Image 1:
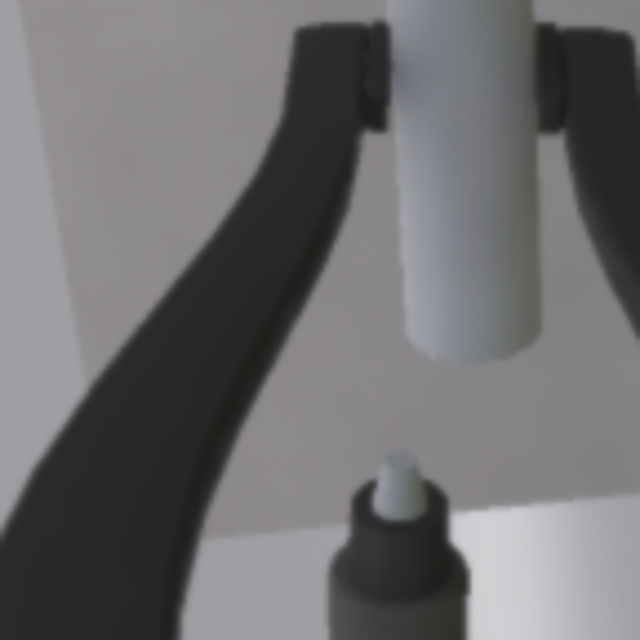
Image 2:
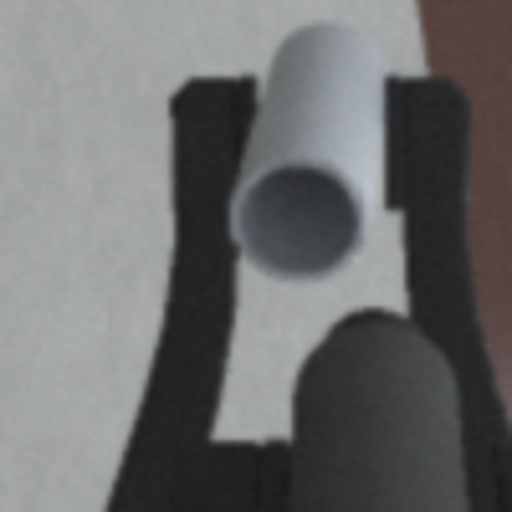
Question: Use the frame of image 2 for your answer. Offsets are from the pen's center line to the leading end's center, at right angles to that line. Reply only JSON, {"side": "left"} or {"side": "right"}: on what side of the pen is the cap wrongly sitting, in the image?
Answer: {"side": "left"}
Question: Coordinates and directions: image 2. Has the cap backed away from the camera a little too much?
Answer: No
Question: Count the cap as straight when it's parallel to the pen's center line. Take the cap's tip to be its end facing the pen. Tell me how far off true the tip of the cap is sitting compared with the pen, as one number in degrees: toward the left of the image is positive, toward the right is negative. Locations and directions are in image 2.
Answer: 3.6°
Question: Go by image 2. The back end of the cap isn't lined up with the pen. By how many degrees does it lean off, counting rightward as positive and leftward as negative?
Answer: +3.6°
